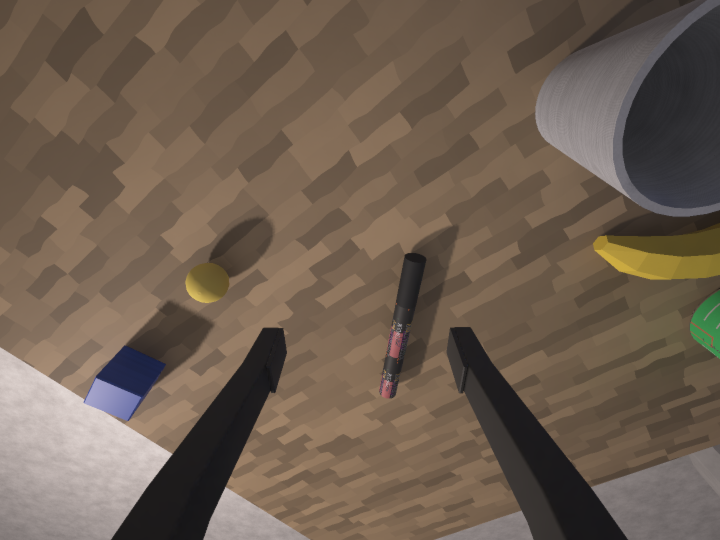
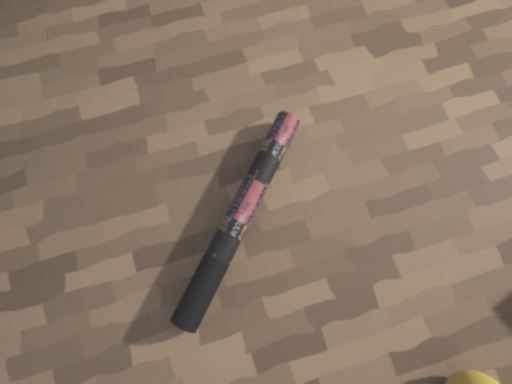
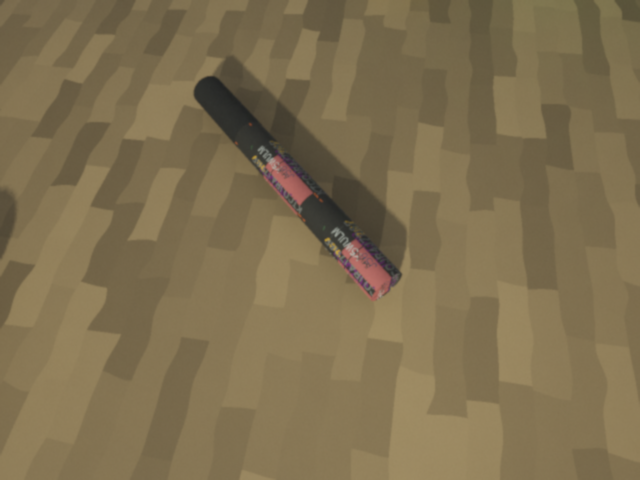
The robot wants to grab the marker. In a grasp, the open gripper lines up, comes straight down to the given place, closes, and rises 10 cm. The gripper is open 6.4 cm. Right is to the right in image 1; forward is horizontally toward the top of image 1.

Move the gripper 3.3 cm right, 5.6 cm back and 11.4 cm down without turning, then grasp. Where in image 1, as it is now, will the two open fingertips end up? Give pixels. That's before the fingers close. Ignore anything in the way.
(367, 300) and (450, 299)

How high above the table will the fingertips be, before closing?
1.3 cm

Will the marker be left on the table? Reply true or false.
true
